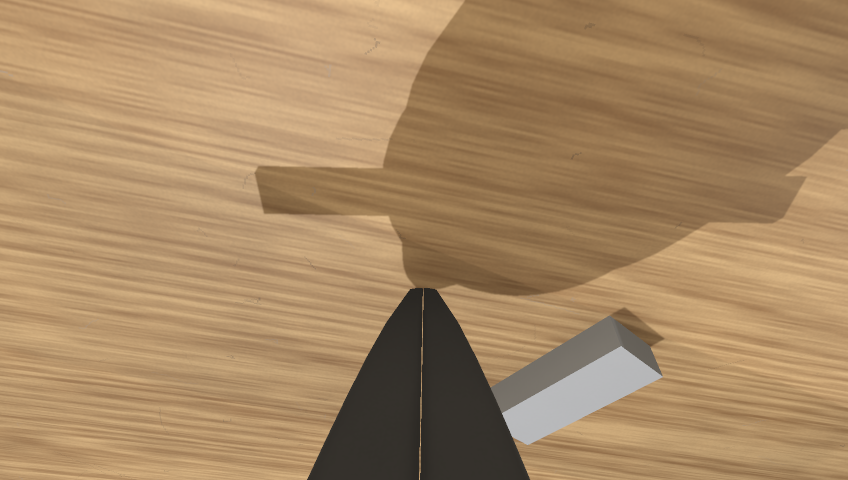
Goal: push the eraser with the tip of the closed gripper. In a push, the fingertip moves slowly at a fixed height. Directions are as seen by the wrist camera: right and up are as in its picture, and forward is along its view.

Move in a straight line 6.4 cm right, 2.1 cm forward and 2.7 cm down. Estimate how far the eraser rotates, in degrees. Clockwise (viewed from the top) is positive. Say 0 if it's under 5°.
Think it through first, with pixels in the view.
The push goes from (423, 296) to (632, 376).
In the view, it goes mostly right.
The center of mass is at (565, 385).
The push's line passes above the center of mass.
Pushing right, above the center of mass, turns it clockwise.
Answer: 47

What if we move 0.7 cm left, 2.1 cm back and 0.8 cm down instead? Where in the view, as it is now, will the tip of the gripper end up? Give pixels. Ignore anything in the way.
(392, 342)
